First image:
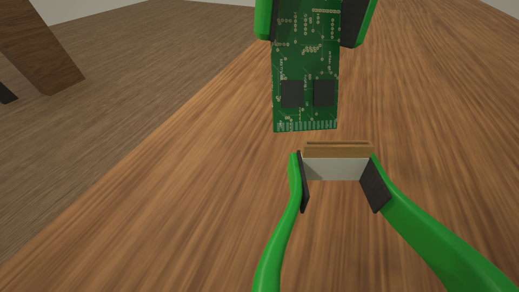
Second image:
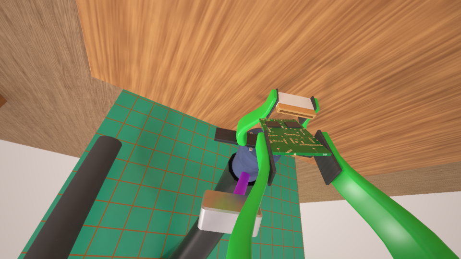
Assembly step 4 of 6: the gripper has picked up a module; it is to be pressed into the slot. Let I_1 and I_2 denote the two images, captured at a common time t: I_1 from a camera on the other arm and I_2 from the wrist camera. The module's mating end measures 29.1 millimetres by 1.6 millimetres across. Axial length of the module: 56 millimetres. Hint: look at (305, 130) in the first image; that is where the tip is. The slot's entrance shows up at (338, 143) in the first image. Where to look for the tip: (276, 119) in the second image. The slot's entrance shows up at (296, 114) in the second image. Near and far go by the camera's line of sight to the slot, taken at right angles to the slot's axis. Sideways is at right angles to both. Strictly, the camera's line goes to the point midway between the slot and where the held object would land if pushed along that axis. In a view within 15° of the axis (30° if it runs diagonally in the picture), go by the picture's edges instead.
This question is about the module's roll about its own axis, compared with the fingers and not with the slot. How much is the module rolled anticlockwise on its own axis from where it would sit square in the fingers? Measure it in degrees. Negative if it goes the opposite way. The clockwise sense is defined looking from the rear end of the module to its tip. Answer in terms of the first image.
-0.6

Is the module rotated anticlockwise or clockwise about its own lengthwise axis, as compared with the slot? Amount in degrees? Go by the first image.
anticlockwise, 11.7°

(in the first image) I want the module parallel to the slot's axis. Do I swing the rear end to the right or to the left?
right

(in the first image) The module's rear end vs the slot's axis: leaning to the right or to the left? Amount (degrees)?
left, 12.1°

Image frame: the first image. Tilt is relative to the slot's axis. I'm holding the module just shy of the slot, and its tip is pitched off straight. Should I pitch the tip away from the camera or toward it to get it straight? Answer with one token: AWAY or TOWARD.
AWAY

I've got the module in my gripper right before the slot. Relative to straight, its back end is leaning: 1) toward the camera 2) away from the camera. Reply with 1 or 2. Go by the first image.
2

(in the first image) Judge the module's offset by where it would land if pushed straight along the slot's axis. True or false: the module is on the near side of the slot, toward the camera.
True
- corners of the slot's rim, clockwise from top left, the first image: (306, 141), (368, 141), (370, 144), (307, 144)
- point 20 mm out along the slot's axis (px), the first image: (350, 103)
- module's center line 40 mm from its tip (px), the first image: (306, 29)
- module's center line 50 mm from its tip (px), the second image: (298, 148)
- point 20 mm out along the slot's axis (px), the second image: (301, 131)
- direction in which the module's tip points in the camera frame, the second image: [0.03, -0.37, 0.93]
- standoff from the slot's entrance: 8.7 mm
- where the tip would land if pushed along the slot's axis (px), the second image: (275, 112)
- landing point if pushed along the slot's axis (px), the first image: (302, 146)
